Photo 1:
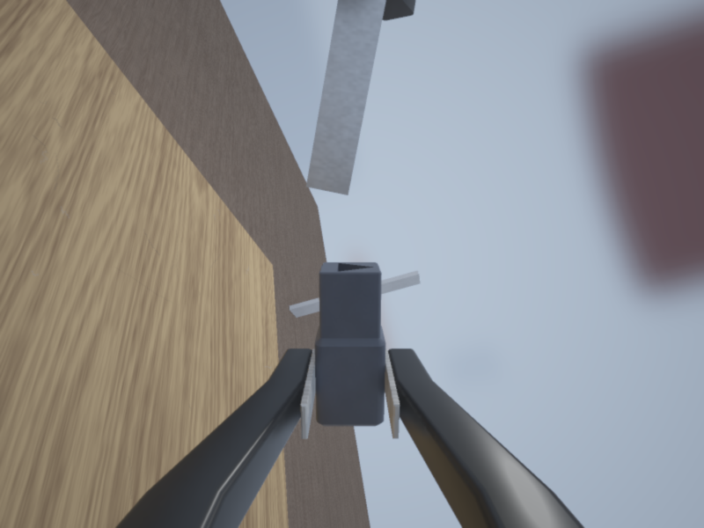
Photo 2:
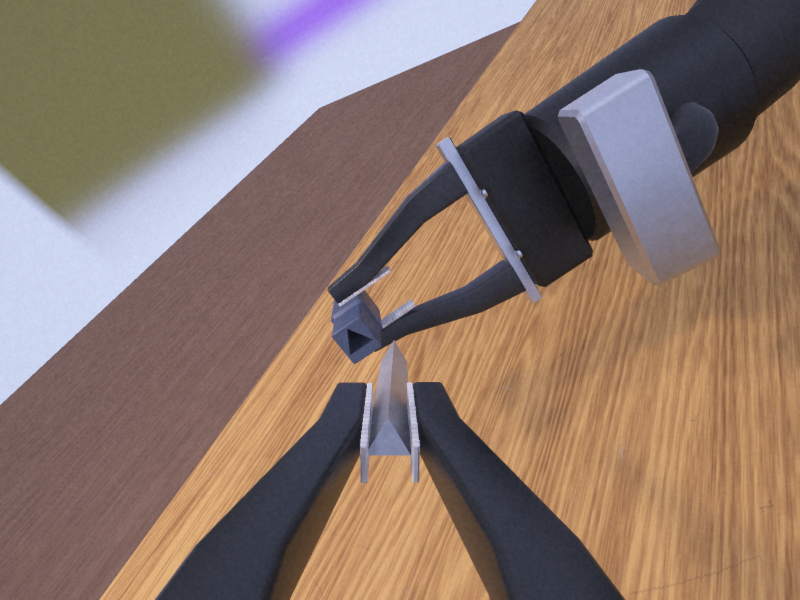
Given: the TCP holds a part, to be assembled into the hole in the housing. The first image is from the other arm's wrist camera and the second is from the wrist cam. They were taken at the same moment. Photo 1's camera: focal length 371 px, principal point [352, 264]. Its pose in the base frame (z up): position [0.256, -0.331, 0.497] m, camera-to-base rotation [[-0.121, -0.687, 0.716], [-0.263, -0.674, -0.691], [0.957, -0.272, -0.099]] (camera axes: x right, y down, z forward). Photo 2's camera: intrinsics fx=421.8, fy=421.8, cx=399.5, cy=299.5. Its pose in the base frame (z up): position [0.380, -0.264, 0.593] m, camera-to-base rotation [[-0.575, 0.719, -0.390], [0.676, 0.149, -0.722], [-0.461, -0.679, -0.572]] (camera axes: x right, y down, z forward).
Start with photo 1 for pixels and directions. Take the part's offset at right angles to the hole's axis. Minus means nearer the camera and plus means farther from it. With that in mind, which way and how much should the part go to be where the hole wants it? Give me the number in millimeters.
+13.6 mm
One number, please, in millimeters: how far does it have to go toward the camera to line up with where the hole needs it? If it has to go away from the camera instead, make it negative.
-13.6 mm
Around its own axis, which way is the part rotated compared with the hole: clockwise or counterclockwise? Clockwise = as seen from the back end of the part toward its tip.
Clockwise
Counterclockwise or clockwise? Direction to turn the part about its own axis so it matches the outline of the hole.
Counterclockwise
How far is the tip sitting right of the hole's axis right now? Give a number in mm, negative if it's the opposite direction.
-5.6
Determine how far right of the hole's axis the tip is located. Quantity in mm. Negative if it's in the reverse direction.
-5.6
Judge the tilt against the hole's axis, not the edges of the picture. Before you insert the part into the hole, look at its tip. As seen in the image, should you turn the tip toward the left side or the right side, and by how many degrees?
The right side, 11 degrees
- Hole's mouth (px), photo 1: [350, 267]
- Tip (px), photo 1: [328, 191]
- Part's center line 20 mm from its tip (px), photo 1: [344, 105]
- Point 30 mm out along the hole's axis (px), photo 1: [350, 160]
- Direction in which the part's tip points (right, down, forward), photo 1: [-0.20, 0.96, 0.20]
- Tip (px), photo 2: [394, 354]
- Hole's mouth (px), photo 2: [356, 341]
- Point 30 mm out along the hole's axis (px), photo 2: [357, 374]
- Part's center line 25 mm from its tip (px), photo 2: [392, 375]
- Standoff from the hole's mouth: 21.7 mm
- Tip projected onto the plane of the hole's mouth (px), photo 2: [389, 333]
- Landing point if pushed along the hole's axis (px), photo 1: [329, 278]
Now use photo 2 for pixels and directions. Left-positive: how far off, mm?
-14.5 mm
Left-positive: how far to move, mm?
14.5 mm
